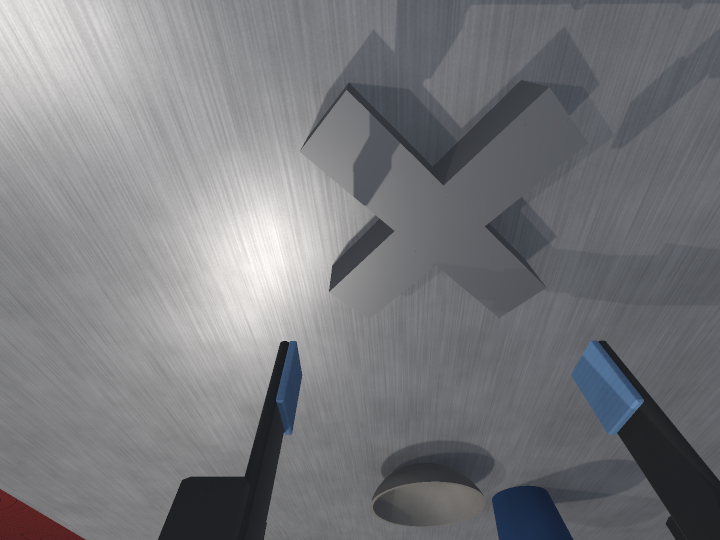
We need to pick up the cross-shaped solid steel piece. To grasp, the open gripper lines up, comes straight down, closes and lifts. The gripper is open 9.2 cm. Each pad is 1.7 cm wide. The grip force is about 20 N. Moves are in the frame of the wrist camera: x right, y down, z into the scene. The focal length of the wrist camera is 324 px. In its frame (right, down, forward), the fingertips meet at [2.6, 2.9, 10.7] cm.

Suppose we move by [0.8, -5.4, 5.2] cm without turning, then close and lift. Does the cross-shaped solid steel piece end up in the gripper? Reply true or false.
true
